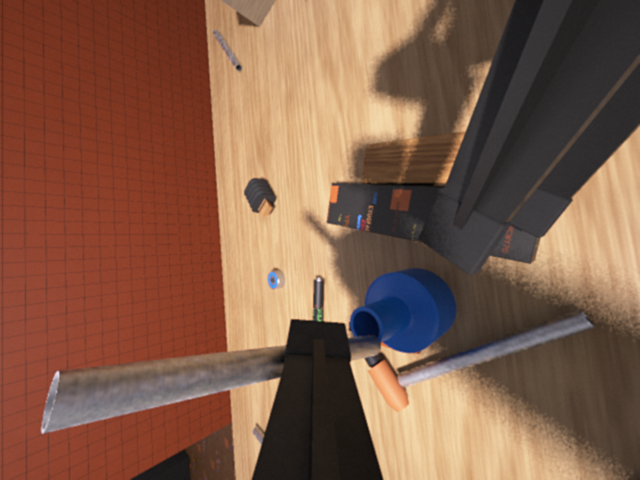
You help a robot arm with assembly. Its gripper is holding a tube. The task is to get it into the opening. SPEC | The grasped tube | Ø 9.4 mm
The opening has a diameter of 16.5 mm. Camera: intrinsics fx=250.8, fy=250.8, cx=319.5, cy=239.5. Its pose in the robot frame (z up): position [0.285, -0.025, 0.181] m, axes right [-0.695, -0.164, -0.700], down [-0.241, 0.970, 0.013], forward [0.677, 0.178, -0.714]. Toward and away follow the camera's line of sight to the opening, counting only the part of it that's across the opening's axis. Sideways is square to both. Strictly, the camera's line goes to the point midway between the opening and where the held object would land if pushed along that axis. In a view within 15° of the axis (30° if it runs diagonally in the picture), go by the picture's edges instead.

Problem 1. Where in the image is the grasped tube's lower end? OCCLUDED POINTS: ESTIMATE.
(372, 345)
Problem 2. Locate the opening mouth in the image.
(365, 326)
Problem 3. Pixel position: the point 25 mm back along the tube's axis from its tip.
(343, 350)
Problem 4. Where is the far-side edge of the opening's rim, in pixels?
(355, 332)
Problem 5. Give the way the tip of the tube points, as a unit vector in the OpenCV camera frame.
[0.65, 0.22, 0.73]
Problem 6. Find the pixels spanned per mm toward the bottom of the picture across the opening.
2.1
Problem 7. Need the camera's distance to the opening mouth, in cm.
14.1 cm
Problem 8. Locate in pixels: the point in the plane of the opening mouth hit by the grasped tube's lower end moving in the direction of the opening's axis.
(374, 344)
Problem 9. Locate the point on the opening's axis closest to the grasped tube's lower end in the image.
(363, 327)
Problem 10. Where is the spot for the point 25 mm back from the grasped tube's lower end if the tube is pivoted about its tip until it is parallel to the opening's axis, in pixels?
(340, 363)
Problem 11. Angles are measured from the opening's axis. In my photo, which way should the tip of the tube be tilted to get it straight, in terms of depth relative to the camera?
Toward the camera
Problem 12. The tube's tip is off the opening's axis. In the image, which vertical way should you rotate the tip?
Up
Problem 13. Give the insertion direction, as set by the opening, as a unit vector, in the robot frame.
[0.00, 0.00, -1.00]
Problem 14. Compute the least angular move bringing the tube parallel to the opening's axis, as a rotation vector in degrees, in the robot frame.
[-14, -1, 0]
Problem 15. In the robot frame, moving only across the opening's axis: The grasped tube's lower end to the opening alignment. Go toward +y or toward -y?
-y
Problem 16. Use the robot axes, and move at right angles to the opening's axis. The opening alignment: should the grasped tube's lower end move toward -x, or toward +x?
+x
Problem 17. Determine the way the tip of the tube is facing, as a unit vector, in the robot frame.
[-0.01, 0.24, -0.97]
